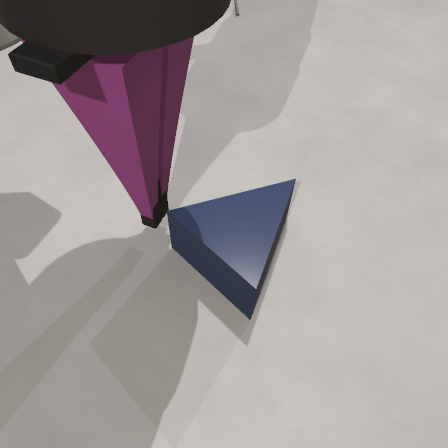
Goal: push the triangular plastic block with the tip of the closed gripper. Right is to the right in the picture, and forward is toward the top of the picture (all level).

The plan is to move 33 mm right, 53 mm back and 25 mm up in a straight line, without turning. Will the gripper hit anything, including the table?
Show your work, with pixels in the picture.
Path of the gripper's tip: [155, 216] to [215, 280]
Height above the table: 12 mm to 37 mm
After 10 mm, a finger hits the triangular plastic block at [167, 211].
Answer: Yes
